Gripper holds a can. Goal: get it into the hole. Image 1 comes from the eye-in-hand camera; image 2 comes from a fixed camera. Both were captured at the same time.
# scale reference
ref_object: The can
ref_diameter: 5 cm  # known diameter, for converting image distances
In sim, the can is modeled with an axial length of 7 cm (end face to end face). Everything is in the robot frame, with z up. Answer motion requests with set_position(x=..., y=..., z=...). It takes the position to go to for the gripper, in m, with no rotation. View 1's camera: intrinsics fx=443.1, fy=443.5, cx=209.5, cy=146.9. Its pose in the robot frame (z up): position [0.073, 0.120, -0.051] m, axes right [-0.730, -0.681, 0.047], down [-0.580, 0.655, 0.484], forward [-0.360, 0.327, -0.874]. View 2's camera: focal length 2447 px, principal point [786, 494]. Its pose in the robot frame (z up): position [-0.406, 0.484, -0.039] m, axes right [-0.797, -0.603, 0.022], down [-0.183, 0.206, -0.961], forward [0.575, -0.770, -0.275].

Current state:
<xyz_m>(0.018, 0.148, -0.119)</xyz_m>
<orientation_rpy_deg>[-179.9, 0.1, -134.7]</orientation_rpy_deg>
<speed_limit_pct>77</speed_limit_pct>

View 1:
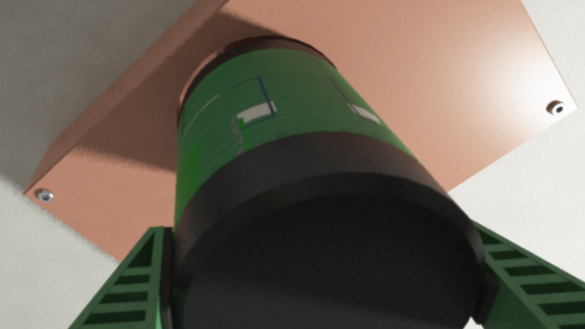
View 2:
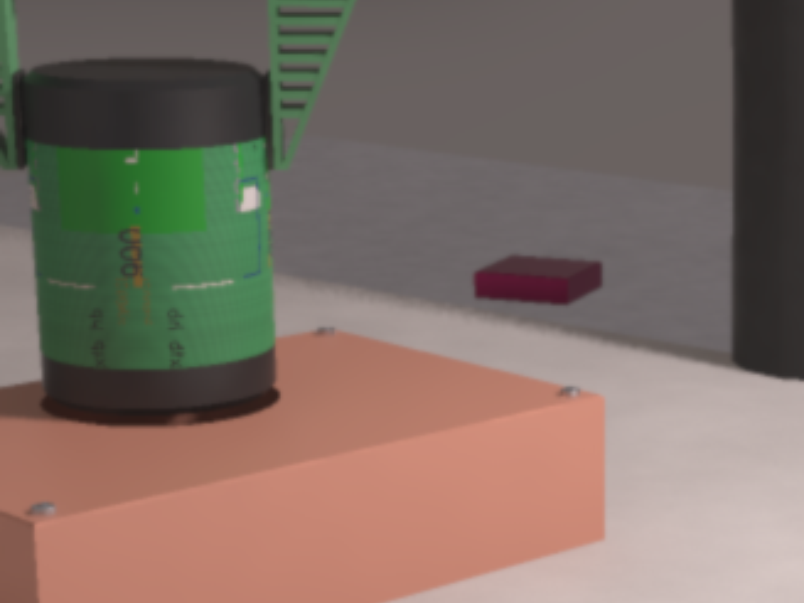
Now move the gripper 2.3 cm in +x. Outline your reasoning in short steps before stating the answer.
Now at (0.018, 0.148, -0.119)
Move by (0.023, 0.000, 0.000)
x: 0.018 + 0.023 = 0.041
y: 0.148 + 0.000 = 0.148
z: -0.119 + 0.000 = -0.119
=> set_position(x=0.041, y=0.148, z=-0.119)
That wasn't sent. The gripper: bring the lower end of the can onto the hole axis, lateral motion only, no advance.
set_position(x=0.018, y=0.148, z=-0.119)
